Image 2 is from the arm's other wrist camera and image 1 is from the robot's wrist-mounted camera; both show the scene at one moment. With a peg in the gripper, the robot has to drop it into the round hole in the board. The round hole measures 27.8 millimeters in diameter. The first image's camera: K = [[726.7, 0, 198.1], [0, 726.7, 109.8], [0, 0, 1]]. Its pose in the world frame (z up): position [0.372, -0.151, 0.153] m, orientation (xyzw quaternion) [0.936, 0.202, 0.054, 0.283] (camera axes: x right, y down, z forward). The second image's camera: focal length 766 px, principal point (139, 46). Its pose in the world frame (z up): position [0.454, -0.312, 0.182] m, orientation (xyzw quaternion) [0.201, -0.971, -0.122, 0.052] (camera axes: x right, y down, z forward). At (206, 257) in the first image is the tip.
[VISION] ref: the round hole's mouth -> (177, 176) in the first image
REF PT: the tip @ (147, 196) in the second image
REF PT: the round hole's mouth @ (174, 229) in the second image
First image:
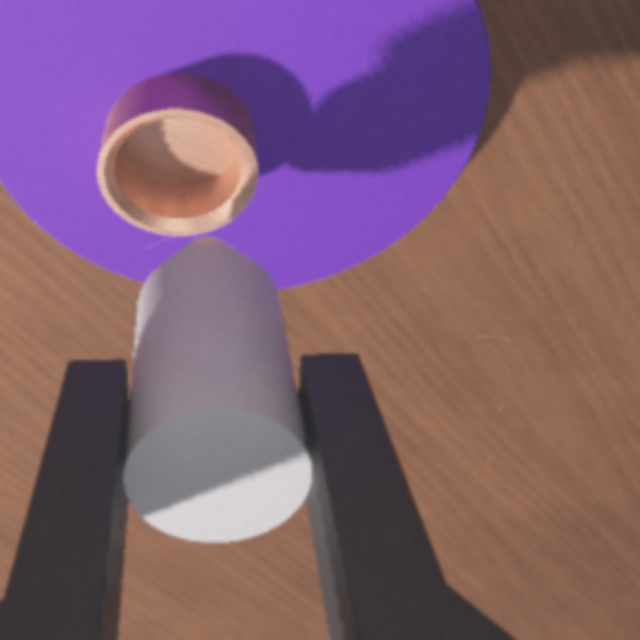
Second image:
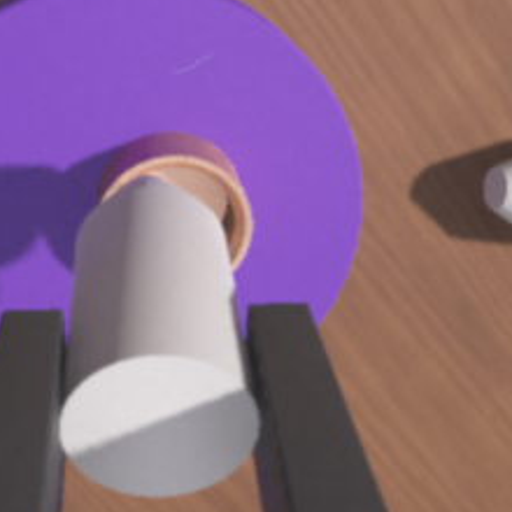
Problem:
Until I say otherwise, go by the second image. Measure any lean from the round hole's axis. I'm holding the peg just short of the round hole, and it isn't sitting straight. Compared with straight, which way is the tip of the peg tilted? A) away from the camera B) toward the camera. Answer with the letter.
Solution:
B

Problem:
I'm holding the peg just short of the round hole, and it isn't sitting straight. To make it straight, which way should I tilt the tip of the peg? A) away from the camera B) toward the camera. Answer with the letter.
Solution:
A

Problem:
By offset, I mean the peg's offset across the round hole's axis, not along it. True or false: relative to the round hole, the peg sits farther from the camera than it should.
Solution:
False

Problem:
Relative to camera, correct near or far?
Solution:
Far
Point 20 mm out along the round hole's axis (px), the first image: (173, 241)
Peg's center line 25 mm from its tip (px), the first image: (210, 338)
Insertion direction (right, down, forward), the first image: [0.01, -0.55, 0.83]
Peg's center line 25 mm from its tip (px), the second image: (152, 282)
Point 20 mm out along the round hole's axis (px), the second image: (183, 279)
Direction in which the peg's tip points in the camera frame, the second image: [-0.02, -0.41, 0.91]
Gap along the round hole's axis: 10.7 mm
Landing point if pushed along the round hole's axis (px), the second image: (144, 174)
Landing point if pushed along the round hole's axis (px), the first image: (206, 222)
